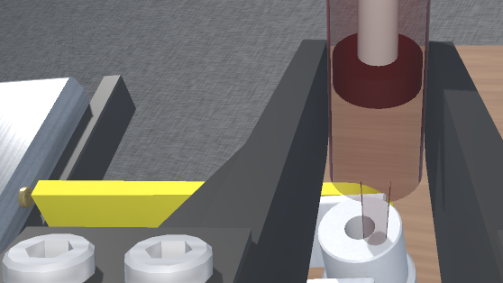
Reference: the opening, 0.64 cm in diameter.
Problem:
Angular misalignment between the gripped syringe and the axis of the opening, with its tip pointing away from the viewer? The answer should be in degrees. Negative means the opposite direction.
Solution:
-4
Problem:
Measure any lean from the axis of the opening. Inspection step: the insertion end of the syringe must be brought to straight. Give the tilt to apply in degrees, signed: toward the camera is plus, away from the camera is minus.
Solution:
-4°
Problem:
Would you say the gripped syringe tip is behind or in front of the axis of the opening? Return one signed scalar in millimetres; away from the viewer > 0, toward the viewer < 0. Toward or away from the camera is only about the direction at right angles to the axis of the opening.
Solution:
-4
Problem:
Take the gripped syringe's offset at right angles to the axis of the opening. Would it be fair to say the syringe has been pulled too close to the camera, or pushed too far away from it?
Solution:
pulled
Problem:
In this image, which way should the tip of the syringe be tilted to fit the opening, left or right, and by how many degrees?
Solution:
Right, 8 degrees
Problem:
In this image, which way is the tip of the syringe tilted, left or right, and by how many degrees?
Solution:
Left, 8 degrees
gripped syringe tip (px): (375, 236)
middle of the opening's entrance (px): (359, 227)
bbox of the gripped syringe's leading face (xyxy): [363, 228, 386, 245]
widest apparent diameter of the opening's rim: 31 px
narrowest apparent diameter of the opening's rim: 23 px
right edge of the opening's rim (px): (374, 224)
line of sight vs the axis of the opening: 41°
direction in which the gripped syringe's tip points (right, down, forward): [-0.03, 0.85, 0.53]
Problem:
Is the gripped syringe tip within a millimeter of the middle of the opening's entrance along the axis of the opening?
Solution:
yes
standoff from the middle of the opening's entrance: 1 mm
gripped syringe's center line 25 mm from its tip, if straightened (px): (360, 149)
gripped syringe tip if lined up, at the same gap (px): (359, 225)
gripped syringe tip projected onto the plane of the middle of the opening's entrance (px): (375, 238)
